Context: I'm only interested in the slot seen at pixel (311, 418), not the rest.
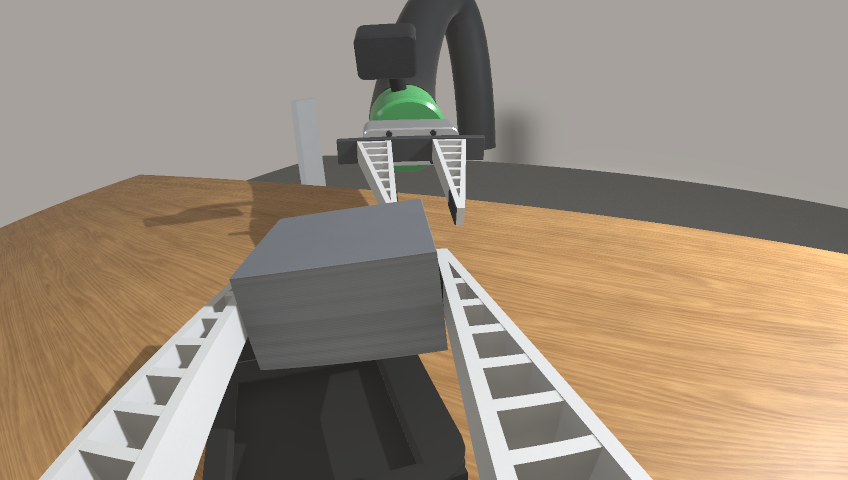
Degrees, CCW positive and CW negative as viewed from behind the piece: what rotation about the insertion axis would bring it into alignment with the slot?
13°
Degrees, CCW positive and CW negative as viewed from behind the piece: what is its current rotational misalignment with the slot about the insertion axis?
-13°
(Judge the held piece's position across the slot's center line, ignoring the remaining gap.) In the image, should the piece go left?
Yes
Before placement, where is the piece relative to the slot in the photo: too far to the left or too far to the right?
It's too far to the right.
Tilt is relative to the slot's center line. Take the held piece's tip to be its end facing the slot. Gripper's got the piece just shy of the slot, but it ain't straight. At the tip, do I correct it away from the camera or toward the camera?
Away
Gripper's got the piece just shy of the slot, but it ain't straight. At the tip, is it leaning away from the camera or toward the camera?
Toward
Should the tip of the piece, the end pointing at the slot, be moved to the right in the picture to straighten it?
No
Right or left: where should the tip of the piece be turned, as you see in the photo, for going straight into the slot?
left
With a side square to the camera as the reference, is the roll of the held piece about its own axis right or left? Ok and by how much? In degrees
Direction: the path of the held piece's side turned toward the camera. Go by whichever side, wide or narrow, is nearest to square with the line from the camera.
left, 10°
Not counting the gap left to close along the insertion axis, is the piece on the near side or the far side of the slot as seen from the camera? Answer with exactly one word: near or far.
far
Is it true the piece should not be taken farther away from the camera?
Yes
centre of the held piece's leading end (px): x=357, y=315
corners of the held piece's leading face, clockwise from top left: x=296, y=289, x=430, y=271, x=448, y=350, x=260, y=370
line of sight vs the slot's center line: 46°
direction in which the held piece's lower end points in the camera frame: [0.12, 0.93, 0.34]
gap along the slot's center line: 28 mm
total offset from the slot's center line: 32 mm
